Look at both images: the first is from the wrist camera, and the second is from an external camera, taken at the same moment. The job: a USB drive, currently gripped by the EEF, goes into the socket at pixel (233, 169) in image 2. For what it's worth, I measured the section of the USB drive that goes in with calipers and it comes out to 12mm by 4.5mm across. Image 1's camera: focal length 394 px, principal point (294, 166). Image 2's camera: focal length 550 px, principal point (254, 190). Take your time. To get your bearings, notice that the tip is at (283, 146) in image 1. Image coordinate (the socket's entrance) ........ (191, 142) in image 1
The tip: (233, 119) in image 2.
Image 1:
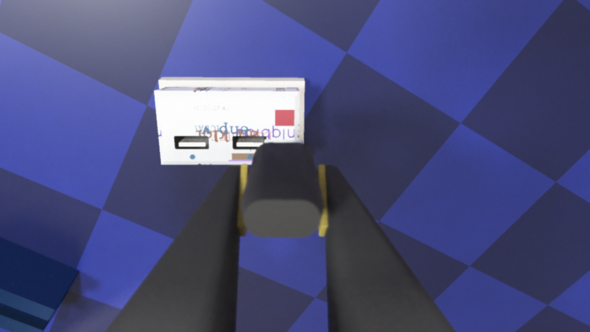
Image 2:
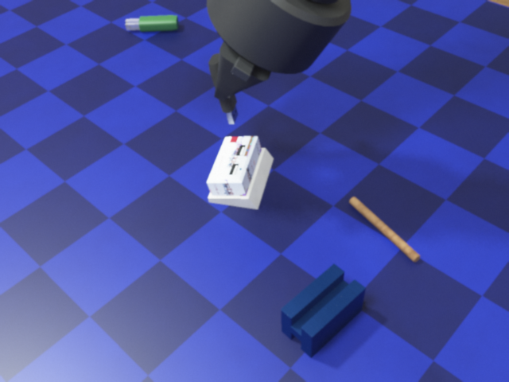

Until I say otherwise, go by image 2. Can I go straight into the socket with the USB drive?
Not yet. Move the USB drive 11.7 mm left and 32.0 mm closer to the camera. Then guide it straight in.
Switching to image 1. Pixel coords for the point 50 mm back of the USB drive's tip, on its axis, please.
(282, 212)
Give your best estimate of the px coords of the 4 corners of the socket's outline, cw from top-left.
(173, 135), (208, 135), (209, 149), (174, 149)
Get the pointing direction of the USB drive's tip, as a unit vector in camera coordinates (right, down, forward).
[-0.02, -0.31, 0.95]
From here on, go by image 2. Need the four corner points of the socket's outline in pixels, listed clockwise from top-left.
(232, 163), (239, 163), (234, 175), (228, 175)
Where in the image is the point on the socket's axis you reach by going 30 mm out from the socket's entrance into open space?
(223, 138)
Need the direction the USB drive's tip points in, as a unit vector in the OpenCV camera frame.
[0.22, 0.70, 0.68]
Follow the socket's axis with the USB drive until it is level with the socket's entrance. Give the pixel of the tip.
(240, 139)
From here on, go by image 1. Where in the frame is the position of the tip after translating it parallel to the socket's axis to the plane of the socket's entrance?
(283, 132)
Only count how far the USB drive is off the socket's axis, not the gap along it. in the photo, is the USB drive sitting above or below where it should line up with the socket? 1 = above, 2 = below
1
